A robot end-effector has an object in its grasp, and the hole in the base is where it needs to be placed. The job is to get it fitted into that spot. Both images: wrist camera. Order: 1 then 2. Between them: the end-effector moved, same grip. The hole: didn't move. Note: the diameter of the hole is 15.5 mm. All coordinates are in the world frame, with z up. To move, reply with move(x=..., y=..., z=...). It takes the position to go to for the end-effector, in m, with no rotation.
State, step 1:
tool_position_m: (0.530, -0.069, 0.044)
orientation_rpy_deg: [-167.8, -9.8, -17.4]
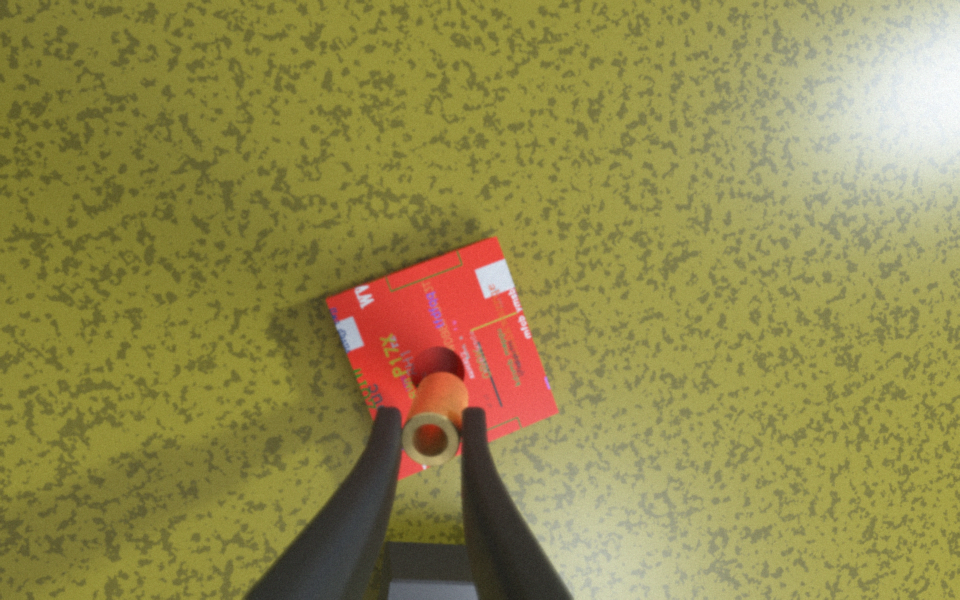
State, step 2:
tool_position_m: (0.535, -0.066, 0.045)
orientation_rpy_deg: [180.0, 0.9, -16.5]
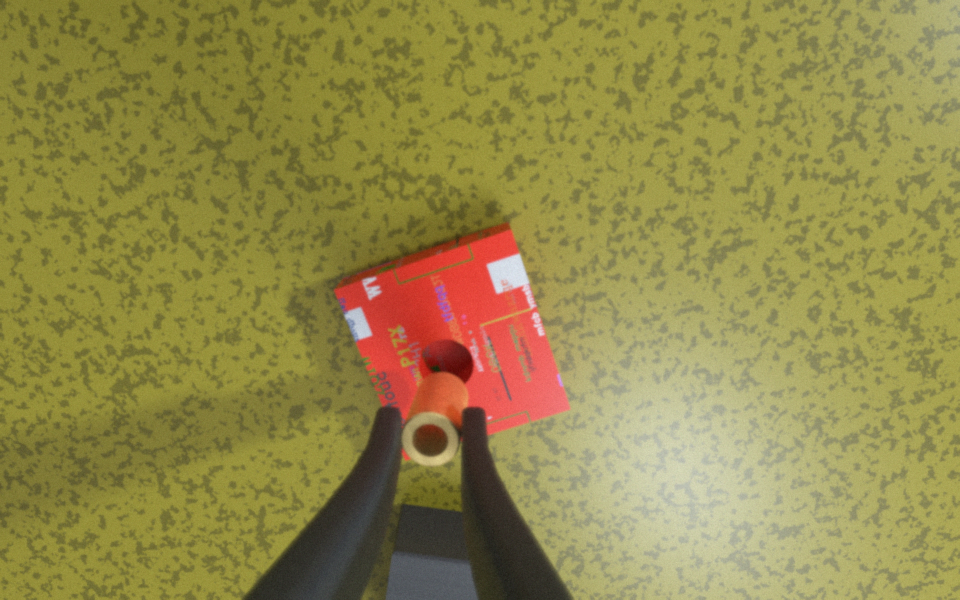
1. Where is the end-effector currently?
(0.535, -0.066, 0.045)
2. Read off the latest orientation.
[180.0, 0.9, -16.5]
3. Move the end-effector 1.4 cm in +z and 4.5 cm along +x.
move(x=0.580, y=-0.066, z=0.059)
